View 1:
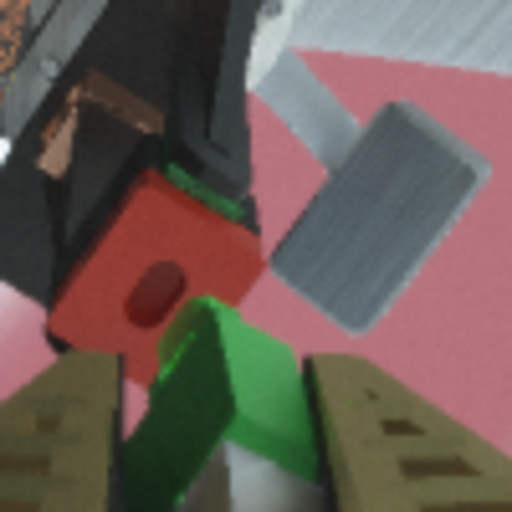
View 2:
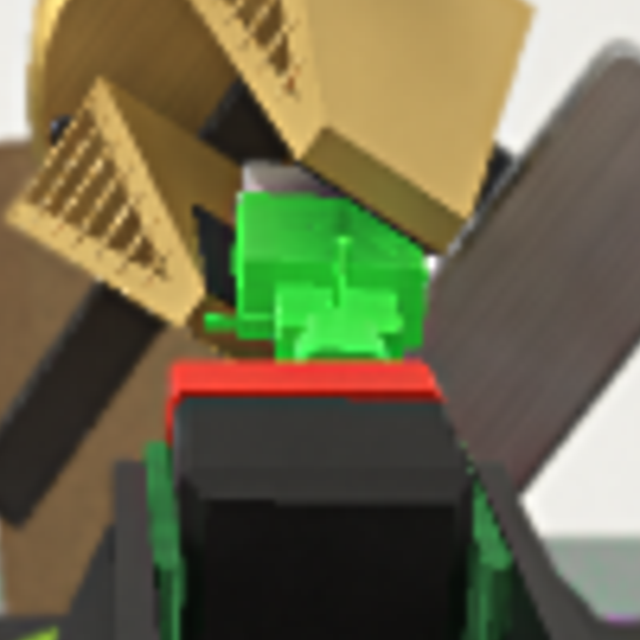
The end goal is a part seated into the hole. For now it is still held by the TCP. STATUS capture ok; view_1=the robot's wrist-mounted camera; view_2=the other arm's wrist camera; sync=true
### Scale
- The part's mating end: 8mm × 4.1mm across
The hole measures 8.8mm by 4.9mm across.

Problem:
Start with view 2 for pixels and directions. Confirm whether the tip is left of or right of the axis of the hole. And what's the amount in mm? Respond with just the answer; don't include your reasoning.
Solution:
Right, 5.6 mm
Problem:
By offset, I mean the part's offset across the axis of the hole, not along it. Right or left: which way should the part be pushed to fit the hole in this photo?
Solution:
It should be pushed to the left.
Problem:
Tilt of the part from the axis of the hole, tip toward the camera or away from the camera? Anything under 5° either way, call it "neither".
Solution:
neither
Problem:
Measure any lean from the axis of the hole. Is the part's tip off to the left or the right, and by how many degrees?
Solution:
The left, 3.0°
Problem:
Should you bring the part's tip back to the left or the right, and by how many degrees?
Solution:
The right, 3.0°
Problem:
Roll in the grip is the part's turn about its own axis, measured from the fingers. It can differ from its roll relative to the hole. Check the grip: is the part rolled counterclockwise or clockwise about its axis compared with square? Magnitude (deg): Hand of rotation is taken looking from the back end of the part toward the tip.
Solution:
Clockwise, 30.5°
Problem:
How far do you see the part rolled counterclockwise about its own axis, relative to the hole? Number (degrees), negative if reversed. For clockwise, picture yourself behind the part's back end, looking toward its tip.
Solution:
2.6
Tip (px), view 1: [188, 330]
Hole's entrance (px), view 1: [155, 295]
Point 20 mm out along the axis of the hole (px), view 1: [152, 371]
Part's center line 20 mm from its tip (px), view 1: [203, 420]
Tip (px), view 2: [344, 371]
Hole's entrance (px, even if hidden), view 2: [297, 461]
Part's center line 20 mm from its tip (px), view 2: [331, 294]
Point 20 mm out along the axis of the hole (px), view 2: [277, 377]
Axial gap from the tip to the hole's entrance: 20.6 mm
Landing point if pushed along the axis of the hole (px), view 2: [371, 458]
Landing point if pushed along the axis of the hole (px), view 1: [187, 256]
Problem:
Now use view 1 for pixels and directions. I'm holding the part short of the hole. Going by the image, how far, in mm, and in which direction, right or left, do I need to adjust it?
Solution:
3.4 mm, left
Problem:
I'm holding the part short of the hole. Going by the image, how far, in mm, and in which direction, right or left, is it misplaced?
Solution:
3.4 mm, right
